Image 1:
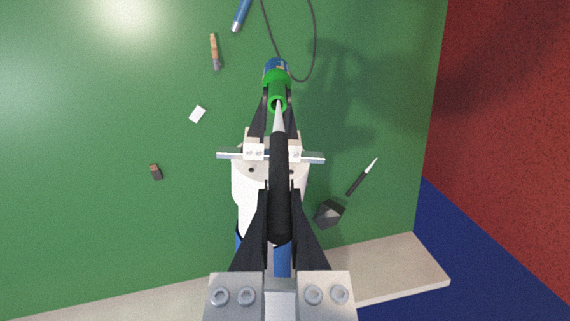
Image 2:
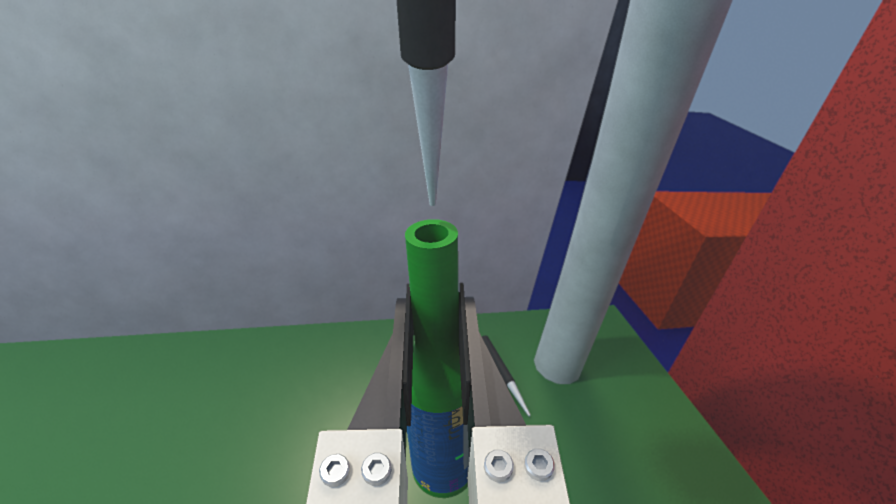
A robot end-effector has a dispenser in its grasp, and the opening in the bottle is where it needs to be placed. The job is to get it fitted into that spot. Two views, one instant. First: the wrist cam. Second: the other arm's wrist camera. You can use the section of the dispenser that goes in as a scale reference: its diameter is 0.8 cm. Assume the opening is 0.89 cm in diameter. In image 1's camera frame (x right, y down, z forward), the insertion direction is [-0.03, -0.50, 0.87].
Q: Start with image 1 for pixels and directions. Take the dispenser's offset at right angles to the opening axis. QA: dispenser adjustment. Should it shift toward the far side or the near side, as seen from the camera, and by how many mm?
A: Far side, 4.7 mm
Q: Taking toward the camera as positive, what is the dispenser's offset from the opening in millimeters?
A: 4.7 mm
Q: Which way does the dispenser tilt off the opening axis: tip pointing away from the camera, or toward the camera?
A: Toward
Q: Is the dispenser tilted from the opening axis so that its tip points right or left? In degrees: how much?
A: 0°
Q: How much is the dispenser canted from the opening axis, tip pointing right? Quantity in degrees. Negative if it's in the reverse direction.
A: 0
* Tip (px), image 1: (278, 100)
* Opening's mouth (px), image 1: (277, 104)
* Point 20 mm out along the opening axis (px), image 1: (277, 115)
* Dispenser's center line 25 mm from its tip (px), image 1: (278, 123)
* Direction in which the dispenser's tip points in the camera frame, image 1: [-0.02, -0.69, 0.73]
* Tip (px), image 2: (432, 203)
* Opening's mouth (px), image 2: (431, 233)
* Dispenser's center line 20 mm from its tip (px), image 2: (430, 138)
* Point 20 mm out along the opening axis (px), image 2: (427, 160)
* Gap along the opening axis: 5.8 mm
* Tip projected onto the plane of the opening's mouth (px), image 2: (433, 223)
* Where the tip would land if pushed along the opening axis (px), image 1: (278, 98)
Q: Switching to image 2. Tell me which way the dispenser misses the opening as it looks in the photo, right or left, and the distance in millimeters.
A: Right, 0.7 millimeters
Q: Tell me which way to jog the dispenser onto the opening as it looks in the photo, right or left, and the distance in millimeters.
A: Left, 0.7 millimeters
